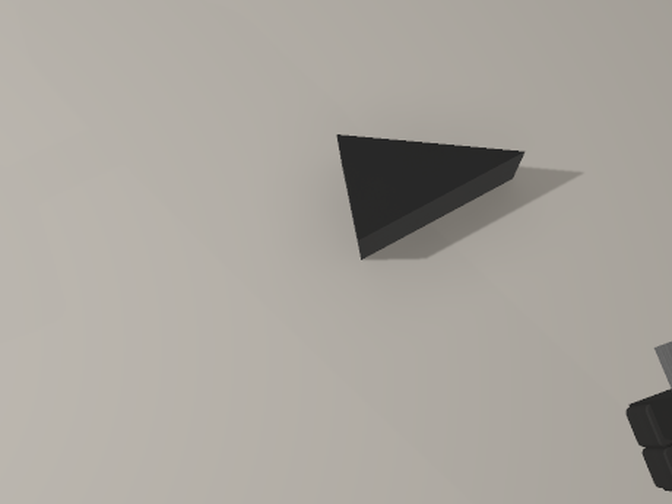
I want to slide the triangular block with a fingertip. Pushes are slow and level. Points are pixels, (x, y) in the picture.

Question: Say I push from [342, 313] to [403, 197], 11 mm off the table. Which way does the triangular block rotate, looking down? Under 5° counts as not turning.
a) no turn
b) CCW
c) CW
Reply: c
